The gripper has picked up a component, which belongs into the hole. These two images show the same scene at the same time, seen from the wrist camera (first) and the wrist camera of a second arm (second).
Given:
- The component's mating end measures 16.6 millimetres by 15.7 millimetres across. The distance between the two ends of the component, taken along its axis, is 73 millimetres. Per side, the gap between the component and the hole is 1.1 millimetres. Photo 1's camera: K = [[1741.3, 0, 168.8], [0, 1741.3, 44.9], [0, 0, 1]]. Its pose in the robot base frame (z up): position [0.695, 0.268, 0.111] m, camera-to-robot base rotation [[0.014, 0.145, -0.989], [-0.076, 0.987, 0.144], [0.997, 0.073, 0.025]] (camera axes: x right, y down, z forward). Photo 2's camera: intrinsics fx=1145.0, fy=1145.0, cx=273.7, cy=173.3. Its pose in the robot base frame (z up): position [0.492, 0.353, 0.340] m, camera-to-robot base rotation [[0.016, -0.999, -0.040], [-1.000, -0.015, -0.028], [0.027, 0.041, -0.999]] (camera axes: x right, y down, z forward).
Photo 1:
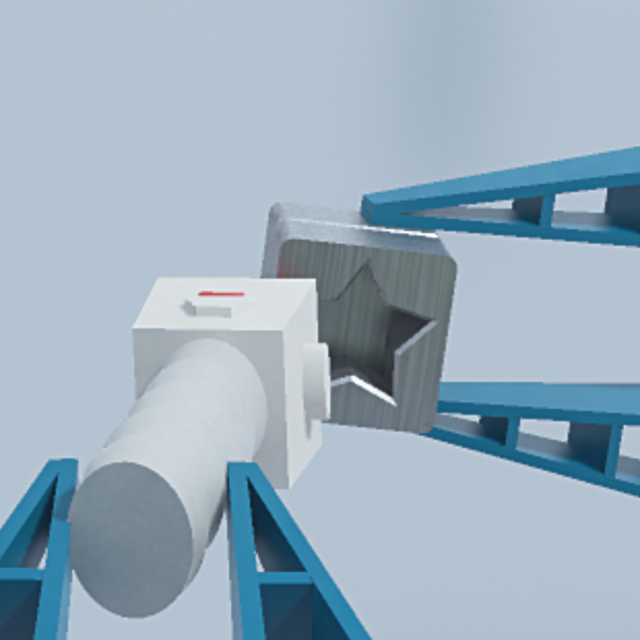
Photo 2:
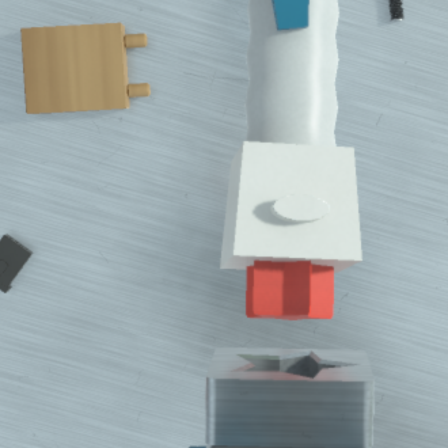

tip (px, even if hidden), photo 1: (251, 341)
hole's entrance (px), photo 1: (357, 336)
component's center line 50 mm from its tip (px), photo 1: (177, 462)
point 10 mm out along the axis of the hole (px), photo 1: (366, 359)
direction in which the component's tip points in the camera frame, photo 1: [0.22, -0.11, 0.97]
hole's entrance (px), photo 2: (290, 363)
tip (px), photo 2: (286, 317)
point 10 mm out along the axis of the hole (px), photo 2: (291, 304)
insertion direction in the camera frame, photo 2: [-0.02, 1.00, 0.04]
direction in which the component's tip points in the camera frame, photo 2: [-0.02, 0.98, -0.19]
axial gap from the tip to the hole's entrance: 5 mm
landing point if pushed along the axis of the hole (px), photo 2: (286, 345)
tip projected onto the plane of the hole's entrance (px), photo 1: (249, 329)
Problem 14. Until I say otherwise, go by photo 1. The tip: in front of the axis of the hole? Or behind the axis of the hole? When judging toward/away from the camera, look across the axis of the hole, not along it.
in front
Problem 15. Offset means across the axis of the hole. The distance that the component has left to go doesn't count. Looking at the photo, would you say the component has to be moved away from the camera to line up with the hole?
Yes
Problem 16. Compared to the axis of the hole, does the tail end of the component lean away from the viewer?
no
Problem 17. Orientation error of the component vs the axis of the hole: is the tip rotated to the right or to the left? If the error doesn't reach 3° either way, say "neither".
right
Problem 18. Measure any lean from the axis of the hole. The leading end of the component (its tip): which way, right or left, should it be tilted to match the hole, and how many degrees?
Left, 12°
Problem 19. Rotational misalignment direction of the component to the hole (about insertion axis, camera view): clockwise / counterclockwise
counterclockwise
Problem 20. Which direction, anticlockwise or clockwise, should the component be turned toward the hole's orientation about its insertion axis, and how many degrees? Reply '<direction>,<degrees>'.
clockwise,10
